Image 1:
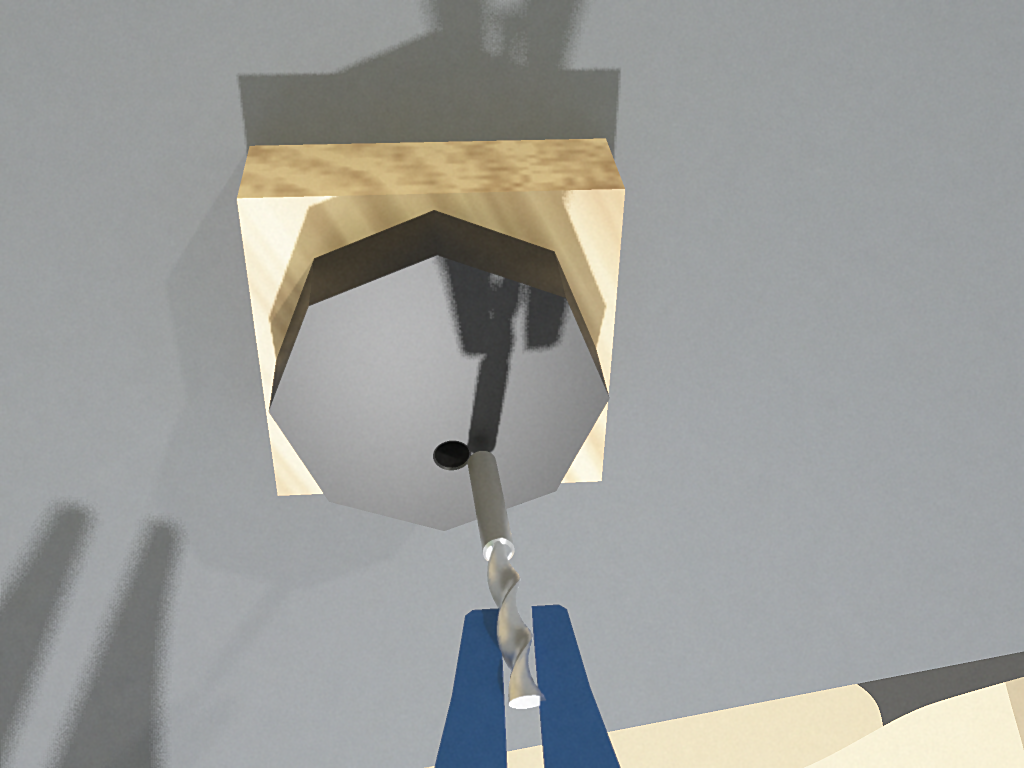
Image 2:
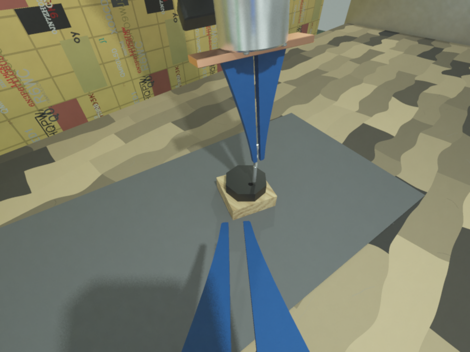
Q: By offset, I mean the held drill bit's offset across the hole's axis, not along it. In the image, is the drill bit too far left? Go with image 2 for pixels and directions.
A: No

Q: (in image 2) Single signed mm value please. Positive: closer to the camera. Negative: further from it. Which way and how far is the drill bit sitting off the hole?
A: -3

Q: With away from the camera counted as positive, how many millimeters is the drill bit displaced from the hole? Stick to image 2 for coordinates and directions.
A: 3 mm

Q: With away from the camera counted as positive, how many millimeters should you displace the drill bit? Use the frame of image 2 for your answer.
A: -3 mm

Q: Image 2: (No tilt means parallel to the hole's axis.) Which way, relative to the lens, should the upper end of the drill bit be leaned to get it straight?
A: Toward the lens
